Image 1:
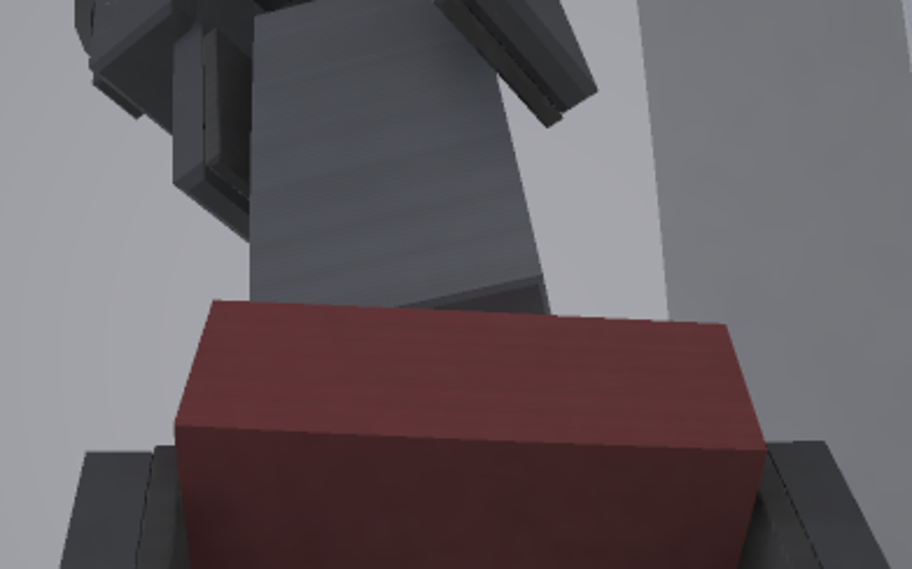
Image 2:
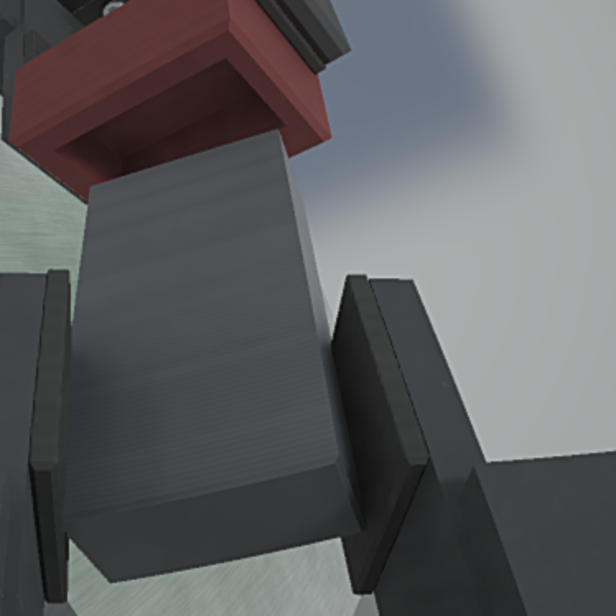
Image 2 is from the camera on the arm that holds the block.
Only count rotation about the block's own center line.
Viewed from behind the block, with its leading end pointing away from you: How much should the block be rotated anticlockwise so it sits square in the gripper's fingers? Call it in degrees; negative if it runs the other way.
-24
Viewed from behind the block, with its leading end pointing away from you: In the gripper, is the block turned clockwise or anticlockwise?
Anticlockwise
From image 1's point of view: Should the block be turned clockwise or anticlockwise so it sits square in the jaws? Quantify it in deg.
24° anticlockwise
